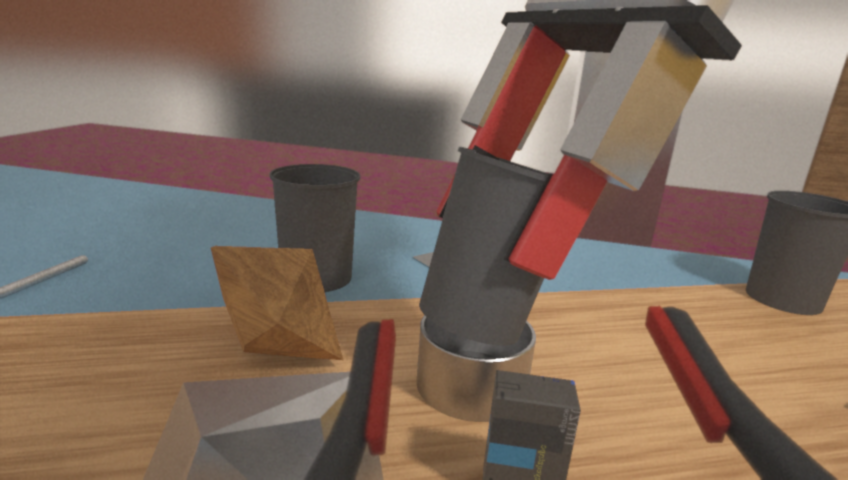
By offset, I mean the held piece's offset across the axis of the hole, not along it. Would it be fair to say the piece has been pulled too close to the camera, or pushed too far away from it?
pulled

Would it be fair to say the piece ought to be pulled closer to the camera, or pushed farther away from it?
pushed

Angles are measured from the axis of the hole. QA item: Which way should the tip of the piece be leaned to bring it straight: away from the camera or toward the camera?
The tip should be leaned 9.6° away from the camera.

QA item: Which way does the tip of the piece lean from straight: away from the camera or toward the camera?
The tip leans 9.6° toward the camera.

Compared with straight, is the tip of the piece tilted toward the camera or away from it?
The tip is tilted 9.6° toward the camera.

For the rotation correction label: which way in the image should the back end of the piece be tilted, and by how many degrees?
Left, 12.2°

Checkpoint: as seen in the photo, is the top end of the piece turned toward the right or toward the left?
right

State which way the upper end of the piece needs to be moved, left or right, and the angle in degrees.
Left, 12.2 degrees

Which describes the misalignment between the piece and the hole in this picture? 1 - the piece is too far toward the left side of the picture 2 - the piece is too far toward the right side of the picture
1

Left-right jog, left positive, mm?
-4 mm

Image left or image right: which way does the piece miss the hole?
Image left
